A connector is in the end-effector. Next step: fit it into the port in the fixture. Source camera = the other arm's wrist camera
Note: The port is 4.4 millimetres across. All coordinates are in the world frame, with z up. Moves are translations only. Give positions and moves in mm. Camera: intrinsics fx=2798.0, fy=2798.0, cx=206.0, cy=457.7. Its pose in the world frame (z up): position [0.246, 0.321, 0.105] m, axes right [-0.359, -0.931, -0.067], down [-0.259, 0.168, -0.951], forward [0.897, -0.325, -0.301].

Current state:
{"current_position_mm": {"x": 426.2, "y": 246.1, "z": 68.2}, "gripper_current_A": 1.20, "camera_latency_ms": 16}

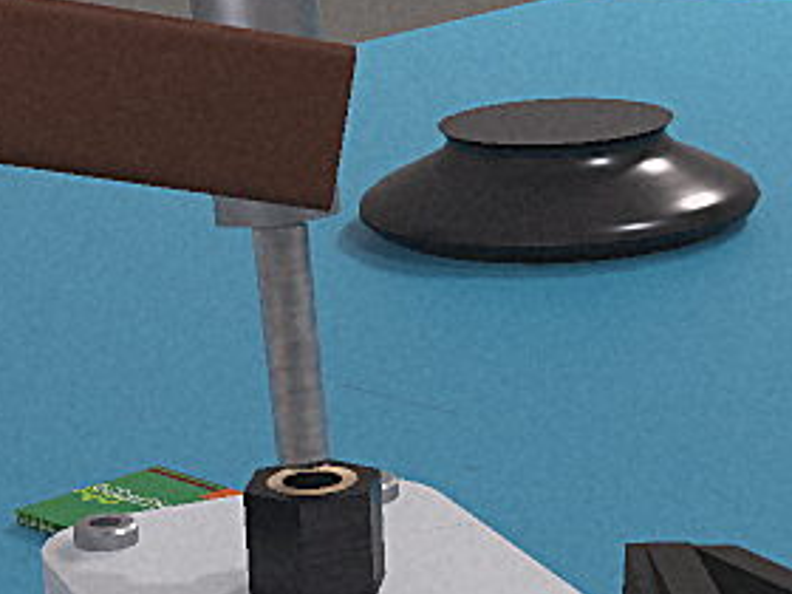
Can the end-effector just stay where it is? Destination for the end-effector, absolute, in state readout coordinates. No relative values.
{"x": 426.2, "y": 246.1, "z": 68.2}
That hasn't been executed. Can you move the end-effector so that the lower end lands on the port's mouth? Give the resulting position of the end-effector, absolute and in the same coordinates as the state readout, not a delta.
{"x": 426.5, "y": 245.6, "z": 66.9}
